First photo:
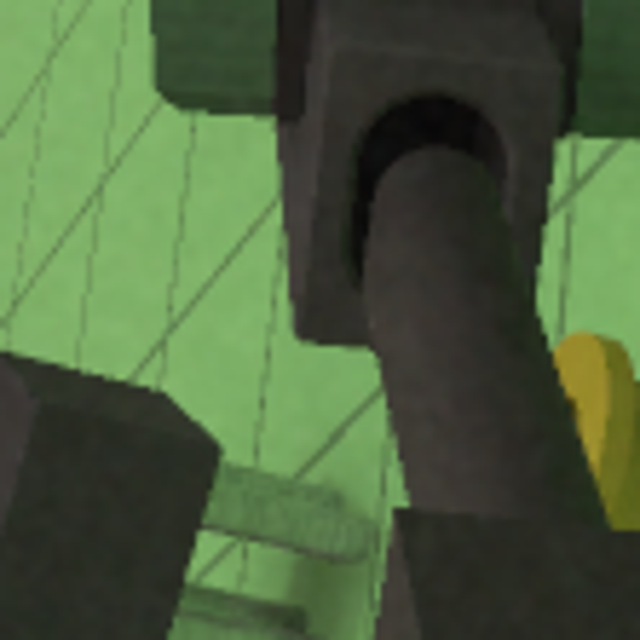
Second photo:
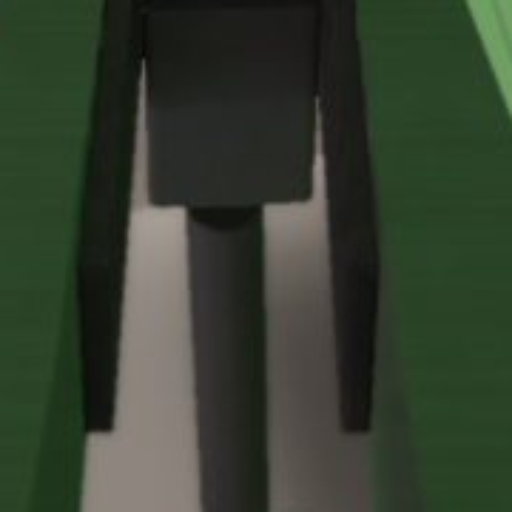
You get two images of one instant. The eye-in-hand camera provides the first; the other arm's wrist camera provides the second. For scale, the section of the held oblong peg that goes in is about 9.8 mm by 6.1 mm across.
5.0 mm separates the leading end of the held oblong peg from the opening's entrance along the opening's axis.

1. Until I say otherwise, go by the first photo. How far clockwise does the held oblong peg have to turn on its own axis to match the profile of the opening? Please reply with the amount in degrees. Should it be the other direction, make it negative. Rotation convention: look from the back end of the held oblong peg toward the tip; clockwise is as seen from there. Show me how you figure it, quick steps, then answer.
Across its tip, its midline runs from (367, 236) to (492, 251)
Matched to the opening, that would run from (367, 237) to (492, 249)
So it's rolled about 1° clockwise
=> -1
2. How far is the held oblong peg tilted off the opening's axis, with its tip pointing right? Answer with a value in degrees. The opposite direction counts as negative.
-1
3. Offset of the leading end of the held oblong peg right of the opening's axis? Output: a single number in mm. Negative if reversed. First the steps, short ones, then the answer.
Tip at (430, 243), opening at (428, 207)
Gap along the axis ≈ 5.0 mm
Pushed straight in, it lands at (423, 213)
Its miss has a component of 5.8 px left
Scale that way ≈ 20.32 px/mm
Offset = 5.8 / 20.32 = 0.3 mm
=> -0.3
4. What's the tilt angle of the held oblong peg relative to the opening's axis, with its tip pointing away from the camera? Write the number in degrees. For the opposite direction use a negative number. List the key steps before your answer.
If it were straight, the held oblong peg would be seen about 18° from end-on
It's seen about 20° from end-on
Its back end leans 20 - 18 = 2° away from the camera, so its tip points towards the camera
=> -2
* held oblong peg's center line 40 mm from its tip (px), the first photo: (524, 582)
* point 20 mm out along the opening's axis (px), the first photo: (456, 336)
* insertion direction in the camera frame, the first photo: [-0.15, -0.38, 0.91]
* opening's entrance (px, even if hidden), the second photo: (225, 137)
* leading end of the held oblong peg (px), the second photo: (222, 184)
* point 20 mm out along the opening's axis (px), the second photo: (224, 326)
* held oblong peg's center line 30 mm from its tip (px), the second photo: (232, 440)
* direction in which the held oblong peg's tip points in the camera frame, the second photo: [-0.01, -0.83, -0.55]
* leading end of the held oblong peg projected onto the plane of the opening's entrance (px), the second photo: (223, 134)
